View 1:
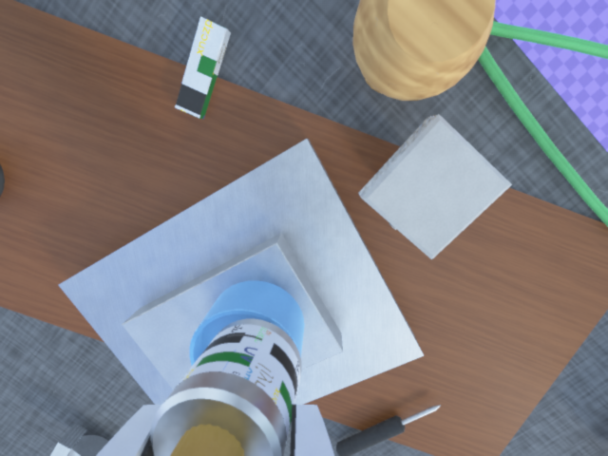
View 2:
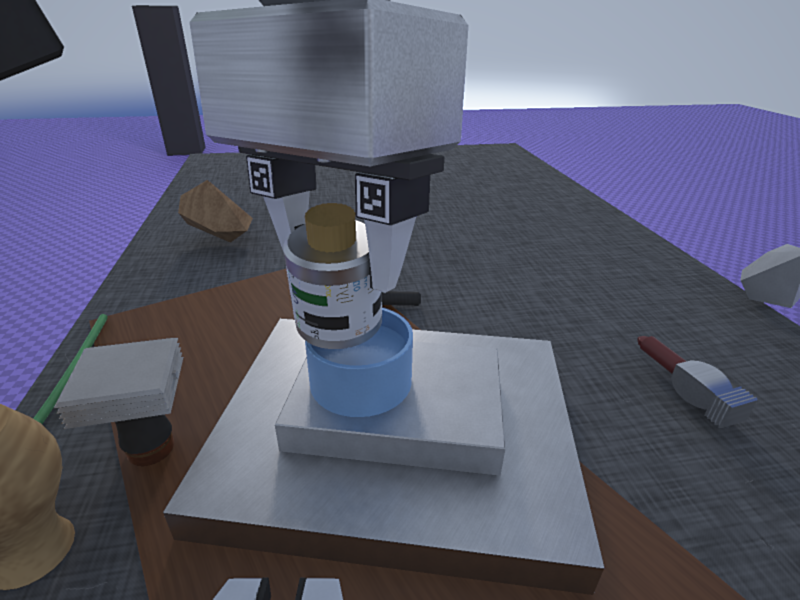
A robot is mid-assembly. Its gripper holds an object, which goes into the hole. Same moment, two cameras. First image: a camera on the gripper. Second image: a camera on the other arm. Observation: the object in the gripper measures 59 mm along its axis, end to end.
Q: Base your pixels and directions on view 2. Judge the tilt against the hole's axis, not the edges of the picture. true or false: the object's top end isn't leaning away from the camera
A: true
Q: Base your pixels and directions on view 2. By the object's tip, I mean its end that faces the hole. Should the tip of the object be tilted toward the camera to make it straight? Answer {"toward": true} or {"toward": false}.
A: {"toward": true}
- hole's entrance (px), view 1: (244, 359)
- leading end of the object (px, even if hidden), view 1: (256, 360)
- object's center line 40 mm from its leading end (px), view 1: (221, 434)
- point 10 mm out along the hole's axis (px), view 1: (238, 375)
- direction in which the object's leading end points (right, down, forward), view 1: [0.13, -0.18, 0.98]
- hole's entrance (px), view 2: (359, 333)
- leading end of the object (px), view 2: (339, 322)
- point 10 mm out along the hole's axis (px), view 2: (358, 317)
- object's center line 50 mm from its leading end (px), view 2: (331, 233)
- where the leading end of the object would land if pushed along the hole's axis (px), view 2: (340, 333)
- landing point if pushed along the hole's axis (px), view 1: (259, 350)
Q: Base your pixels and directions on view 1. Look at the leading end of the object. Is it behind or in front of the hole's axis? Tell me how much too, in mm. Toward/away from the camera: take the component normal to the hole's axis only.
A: in front, 8 mm
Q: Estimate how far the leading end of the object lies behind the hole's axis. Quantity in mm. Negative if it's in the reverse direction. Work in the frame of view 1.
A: -8
